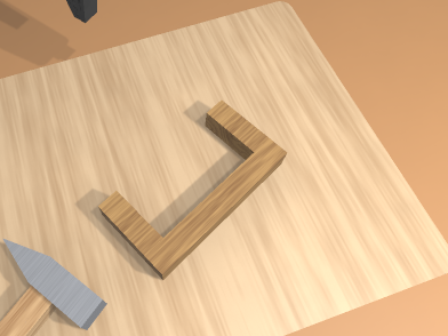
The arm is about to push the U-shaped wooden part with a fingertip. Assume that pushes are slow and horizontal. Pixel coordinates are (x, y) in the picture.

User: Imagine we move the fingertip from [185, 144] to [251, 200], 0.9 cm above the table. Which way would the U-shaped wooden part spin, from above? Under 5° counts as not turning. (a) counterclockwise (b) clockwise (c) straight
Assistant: b
